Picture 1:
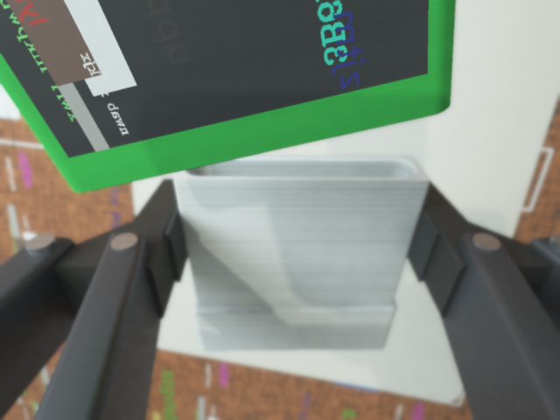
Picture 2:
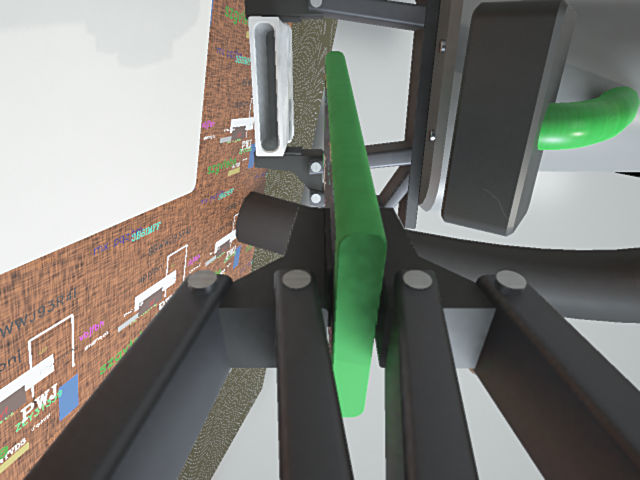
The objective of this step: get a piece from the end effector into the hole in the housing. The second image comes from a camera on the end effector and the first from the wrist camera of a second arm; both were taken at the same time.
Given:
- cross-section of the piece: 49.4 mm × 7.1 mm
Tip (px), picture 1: (250, 144)
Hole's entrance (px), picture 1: (301, 166)
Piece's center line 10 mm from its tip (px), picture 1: (226, 65)
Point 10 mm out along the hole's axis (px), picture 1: (303, 123)
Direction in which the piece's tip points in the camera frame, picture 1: [0.23, 0.79, 0.57]
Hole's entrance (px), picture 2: (266, 90)
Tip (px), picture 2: (333, 119)
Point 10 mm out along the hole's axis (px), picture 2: (263, 92)
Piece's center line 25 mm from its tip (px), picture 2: (335, 147)
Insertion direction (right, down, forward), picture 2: [-0.01, -0.40, 0.92]
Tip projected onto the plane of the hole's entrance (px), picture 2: (331, 114)
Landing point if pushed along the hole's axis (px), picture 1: (254, 247)

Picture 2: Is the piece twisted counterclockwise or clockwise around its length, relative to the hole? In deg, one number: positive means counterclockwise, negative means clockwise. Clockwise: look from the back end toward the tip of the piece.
0

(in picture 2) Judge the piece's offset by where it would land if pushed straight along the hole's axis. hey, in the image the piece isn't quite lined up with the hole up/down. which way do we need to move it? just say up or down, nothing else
up

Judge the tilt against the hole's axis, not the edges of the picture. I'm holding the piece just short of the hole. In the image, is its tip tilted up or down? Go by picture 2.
Up

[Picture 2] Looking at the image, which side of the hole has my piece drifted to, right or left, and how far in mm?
Right, 27.2 mm

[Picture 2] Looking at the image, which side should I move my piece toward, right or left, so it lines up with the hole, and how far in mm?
Left, 27.2 mm
